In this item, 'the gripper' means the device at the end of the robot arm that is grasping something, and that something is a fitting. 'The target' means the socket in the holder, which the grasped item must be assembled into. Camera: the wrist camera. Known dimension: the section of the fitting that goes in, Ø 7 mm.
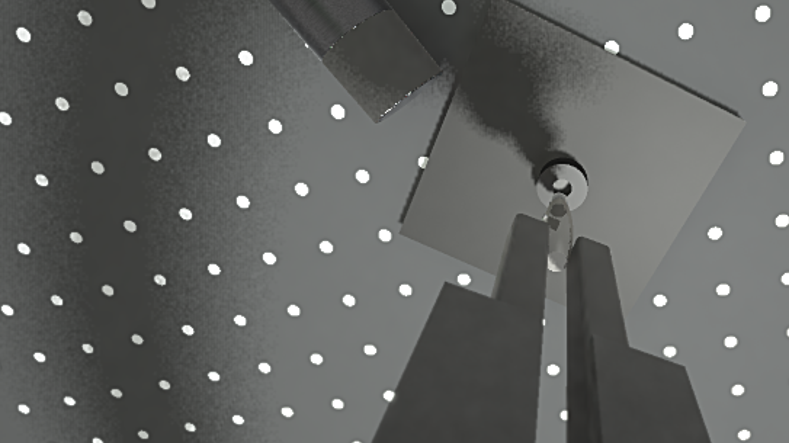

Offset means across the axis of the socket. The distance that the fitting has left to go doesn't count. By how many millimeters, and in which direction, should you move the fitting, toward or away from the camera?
1.8 mm toward the camera
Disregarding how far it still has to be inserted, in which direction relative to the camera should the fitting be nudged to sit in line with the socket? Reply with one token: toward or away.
toward
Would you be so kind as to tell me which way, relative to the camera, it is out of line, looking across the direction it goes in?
Away from the camera
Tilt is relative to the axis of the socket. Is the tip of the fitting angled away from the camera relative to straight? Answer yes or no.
yes
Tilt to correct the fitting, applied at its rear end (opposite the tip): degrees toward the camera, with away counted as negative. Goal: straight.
-2°
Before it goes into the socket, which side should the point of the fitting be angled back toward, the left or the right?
It should be angled back toward the right.
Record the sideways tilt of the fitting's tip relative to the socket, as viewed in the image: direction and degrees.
Left, 2°
